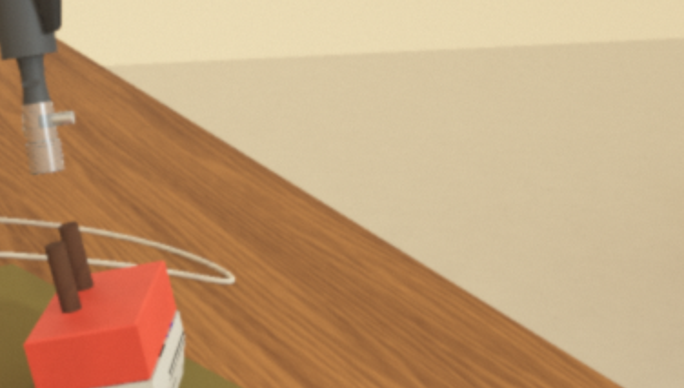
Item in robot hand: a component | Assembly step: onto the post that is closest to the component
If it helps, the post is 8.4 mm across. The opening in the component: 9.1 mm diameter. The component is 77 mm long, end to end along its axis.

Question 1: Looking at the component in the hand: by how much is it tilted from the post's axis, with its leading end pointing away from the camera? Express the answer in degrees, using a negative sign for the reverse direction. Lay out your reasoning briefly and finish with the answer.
If it were straight, the component would be seen about 78° from end-on
It's seen about 86° from end-on
Its back end leans 86 - 78 = 8° away from the camera, so its leading end points toward the camera
=> -8
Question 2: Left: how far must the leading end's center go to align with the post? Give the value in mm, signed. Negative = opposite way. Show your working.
Leading end at (47, 171), post at (67, 225)
Gap along the axis ≈ 23.6 mm
Pushed straight on, it lands at (61, 225)
Its miss has a component of 5.9 px left
Scale that way ≈ 2.4 px/mm
Offset = 5.9 / 2.4 = 2.5 mm
=> -2.5
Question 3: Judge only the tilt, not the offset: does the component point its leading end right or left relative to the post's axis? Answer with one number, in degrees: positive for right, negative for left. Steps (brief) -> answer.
Leading end at (47, 171)
50 mm back along its center line: (28, 49)
If it were straight, that would be at (15, 53)
The difference has a component of 13.5 px right
At about 2.48 px/mm, that's 13.5 / 2.48 = 5.4 mm
Its back end leans asin(5.4 / 50) = 6° that way, so its leading end points left
=> -6
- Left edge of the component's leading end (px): (30, 174)
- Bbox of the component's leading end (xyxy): [30, 168, 64, 174]
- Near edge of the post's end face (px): (68, 227)
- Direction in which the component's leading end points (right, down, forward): [0.15, 0.97, 0.17]
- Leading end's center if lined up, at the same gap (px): (53, 171)
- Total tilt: 10°
